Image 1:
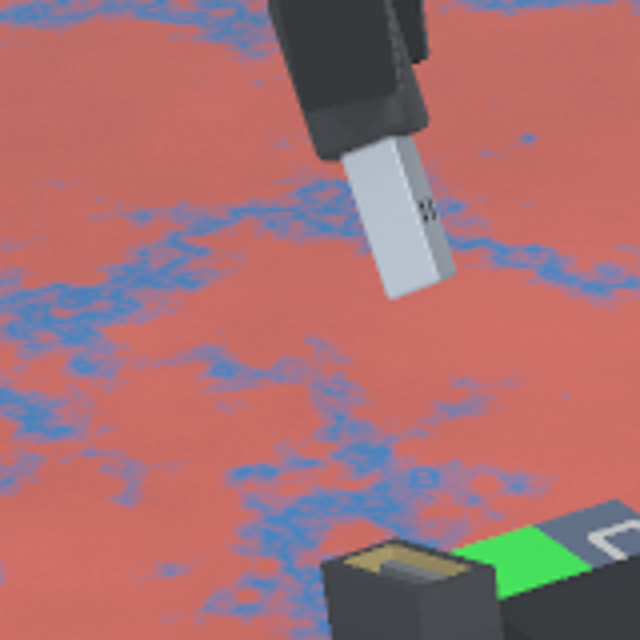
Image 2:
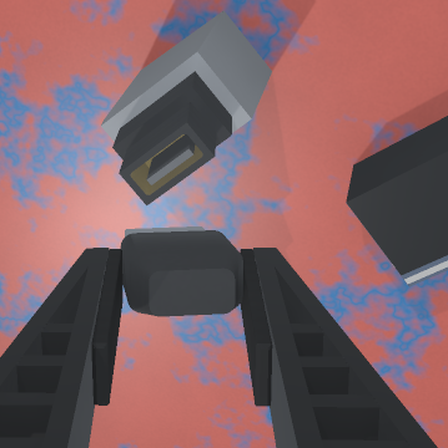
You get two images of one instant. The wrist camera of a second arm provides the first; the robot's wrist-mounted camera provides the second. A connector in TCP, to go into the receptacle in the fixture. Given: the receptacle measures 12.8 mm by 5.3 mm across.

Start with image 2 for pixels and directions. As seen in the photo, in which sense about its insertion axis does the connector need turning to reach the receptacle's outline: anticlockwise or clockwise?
anticlockwise
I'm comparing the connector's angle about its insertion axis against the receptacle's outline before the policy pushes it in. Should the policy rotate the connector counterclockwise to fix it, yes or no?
Yes.
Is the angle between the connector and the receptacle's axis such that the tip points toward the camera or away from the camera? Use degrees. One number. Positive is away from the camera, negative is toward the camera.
15
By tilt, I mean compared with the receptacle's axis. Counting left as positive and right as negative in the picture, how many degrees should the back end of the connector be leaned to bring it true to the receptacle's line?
8°
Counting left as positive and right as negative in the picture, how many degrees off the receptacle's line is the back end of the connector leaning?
-8°
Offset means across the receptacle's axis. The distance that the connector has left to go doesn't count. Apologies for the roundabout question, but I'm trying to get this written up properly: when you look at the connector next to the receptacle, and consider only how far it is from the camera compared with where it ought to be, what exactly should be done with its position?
Move it closer to the camera
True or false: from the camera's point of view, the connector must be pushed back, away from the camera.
False
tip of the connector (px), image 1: [423, 287]
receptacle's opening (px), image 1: [406, 564]
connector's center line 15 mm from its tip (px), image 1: [364, 108]
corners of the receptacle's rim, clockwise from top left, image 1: [340, 561], [391, 544], [473, 567], [421, 585]
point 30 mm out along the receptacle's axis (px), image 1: [357, 208]
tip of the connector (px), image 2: [164, 241]
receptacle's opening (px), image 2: [166, 165]
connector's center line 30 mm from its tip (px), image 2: [192, 292]
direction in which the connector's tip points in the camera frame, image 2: [-0.08, -0.10, 0.99]
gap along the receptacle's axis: 22.6 mm
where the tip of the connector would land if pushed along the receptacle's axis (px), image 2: [173, 188]
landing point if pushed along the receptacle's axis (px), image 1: [458, 553]
